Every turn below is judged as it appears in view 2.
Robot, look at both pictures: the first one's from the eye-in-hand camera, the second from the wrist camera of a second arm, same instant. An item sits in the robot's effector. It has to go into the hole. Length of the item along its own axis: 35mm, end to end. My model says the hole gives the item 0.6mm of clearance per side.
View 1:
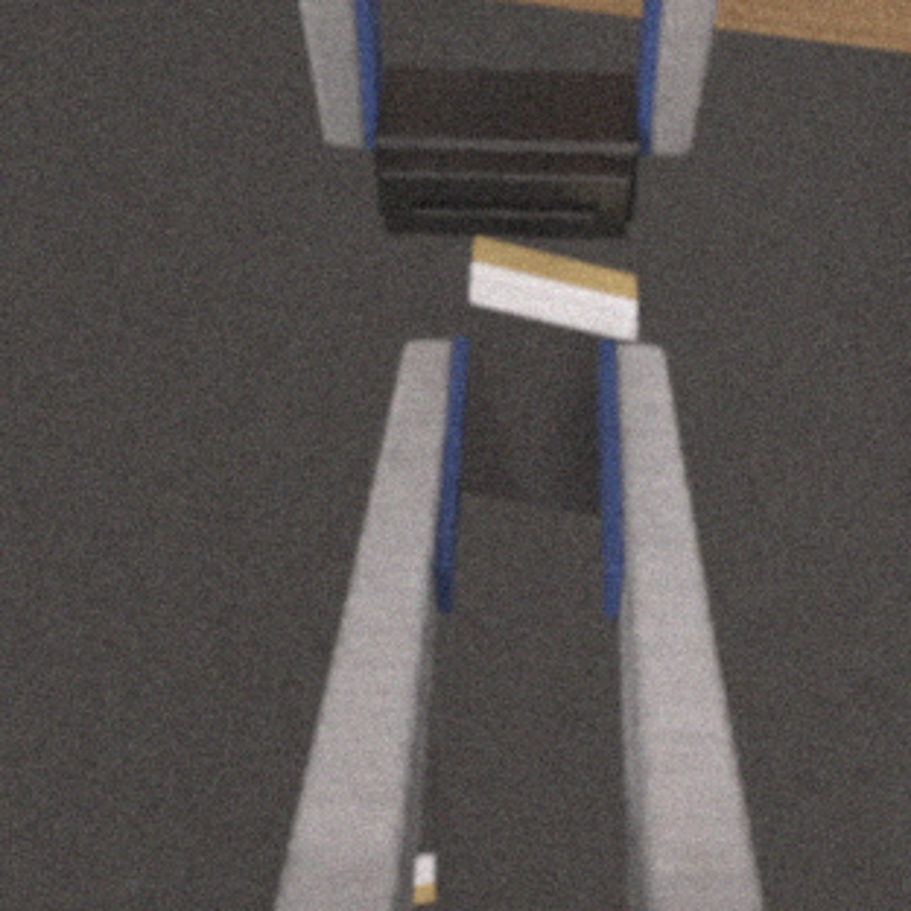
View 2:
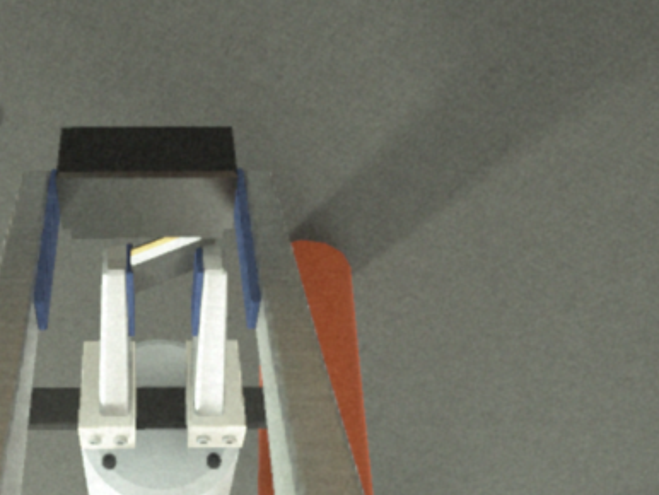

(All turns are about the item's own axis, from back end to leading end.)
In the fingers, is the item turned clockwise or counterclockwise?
counterclockwise
